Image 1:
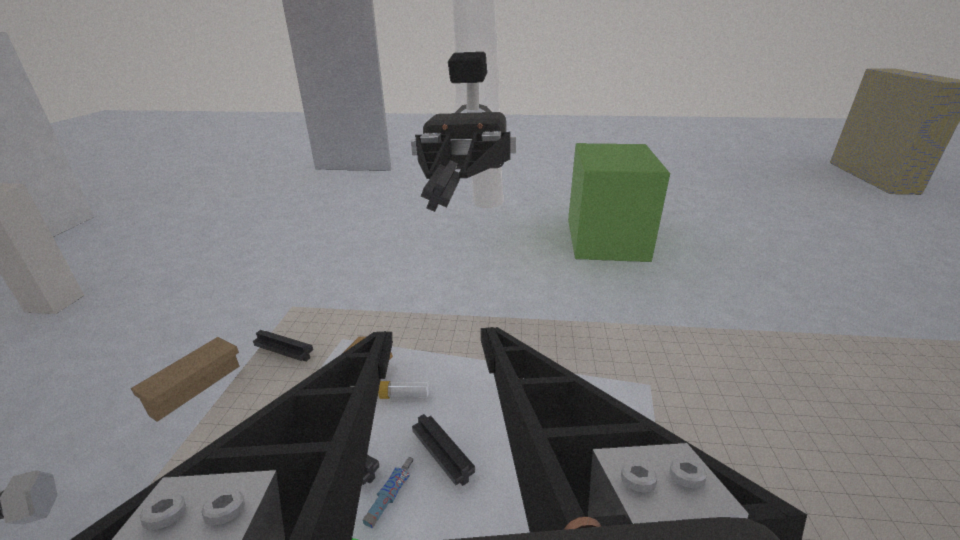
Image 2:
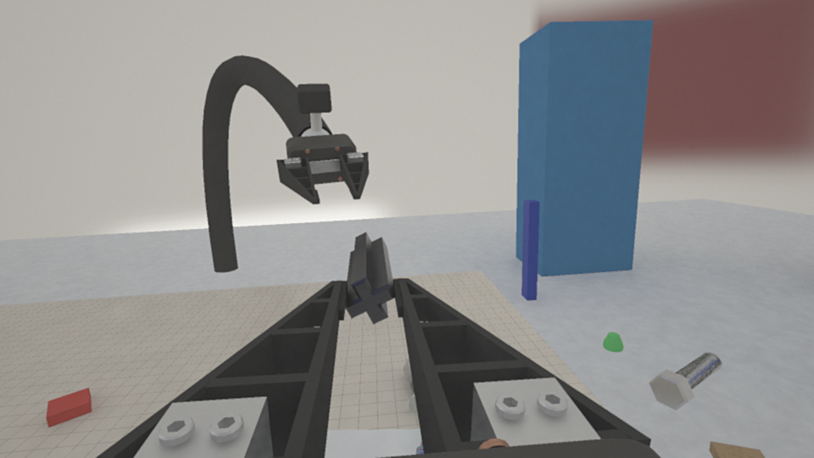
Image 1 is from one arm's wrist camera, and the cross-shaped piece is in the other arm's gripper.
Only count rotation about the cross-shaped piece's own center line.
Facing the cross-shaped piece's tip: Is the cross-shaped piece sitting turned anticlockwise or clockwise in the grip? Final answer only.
clockwise
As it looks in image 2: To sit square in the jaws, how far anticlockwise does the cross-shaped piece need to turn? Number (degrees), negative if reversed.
-25.3
